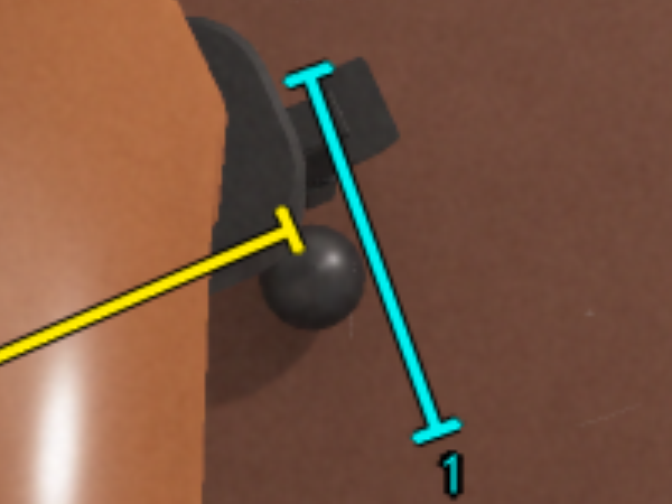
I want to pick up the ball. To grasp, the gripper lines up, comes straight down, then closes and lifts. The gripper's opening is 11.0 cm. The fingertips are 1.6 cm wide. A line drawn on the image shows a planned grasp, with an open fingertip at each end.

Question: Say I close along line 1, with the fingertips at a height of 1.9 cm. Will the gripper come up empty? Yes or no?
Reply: Yes
